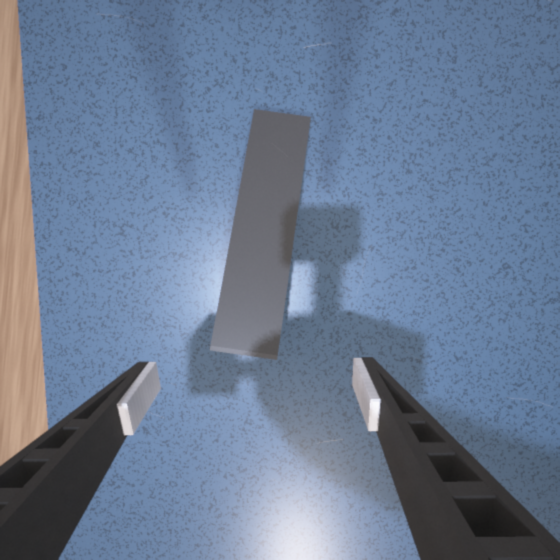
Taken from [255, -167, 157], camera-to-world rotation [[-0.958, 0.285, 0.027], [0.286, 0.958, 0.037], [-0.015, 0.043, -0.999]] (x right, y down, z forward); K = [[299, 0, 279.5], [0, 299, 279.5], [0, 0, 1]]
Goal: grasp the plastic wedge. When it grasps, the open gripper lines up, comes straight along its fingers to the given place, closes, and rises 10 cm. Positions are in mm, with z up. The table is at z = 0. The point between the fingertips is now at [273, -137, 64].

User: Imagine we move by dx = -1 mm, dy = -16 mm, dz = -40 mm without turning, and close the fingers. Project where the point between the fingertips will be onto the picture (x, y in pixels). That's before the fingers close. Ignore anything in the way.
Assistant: [256, 305]

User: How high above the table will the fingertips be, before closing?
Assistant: 24 mm

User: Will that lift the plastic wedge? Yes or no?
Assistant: Yes

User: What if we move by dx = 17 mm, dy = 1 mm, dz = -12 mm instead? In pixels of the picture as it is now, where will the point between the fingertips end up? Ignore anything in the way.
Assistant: [214, 376]

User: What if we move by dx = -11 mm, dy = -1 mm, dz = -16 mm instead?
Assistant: [288, 345]

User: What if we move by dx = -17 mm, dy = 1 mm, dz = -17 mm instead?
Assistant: [303, 346]

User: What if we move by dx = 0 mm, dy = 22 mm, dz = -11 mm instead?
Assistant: [276, 420]

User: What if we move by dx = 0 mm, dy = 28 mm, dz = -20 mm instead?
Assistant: [281, 422]

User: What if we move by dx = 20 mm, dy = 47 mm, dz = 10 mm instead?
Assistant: [232, 557]
